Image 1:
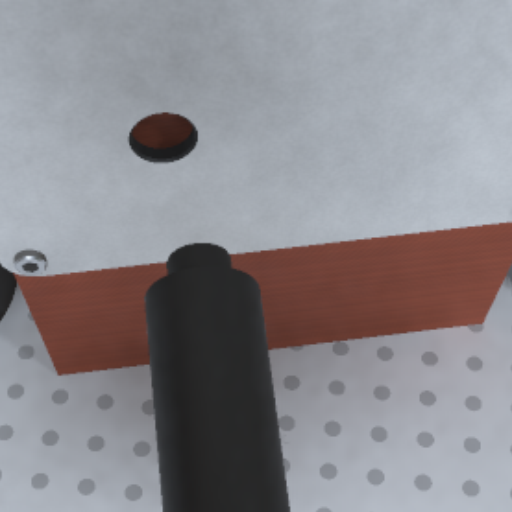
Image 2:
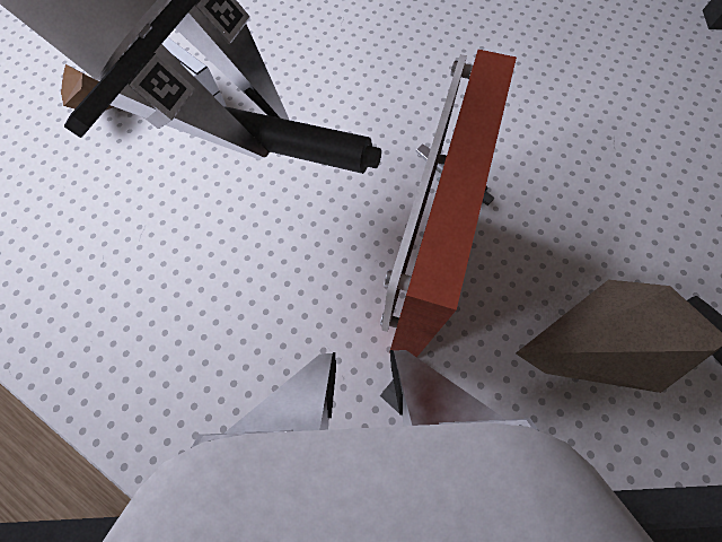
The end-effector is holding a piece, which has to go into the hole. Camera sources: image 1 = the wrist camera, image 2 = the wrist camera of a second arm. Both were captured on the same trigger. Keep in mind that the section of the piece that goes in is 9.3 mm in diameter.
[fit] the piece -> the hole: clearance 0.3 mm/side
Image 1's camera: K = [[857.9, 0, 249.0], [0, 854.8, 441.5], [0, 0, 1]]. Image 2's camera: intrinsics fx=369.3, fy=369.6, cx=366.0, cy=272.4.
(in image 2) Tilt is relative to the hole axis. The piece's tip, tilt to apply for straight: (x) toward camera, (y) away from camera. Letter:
y
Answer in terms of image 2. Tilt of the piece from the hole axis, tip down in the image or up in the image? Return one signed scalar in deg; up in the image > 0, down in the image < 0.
1
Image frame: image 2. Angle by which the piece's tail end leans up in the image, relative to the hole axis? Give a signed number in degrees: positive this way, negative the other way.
-1
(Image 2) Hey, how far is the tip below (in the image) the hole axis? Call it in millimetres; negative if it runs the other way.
2.0
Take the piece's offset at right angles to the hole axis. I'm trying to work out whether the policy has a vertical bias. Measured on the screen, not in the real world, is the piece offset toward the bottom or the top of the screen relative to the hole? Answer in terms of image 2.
Bottom
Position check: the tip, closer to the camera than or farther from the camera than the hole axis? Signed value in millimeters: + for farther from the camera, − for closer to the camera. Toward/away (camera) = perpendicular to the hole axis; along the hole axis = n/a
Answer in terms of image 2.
-1.8
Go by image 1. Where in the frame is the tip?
[198, 259]
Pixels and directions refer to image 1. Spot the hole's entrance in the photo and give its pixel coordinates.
[163, 138]
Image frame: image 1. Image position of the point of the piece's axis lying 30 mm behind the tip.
[220, 457]
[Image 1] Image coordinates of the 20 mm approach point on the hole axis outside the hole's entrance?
[177, 245]
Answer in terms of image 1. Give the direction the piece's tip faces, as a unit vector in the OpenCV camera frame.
[-0.12, -0.94, 0.32]
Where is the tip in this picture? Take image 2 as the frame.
[378, 158]
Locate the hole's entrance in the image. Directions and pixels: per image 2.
[429, 166]
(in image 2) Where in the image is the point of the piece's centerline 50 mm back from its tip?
[280, 136]
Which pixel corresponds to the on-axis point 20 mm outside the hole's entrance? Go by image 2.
[386, 155]
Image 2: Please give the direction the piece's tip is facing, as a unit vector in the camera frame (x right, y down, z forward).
[0.94, 0.27, -0.20]
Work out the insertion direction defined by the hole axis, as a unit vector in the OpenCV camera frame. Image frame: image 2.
[0.95, 0.28, -0.12]
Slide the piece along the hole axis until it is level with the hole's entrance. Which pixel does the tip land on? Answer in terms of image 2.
[428, 171]
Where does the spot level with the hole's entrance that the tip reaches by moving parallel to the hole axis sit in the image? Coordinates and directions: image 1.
[181, 135]
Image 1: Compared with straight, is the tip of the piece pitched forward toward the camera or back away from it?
The tip is pitched forward toward the camera.
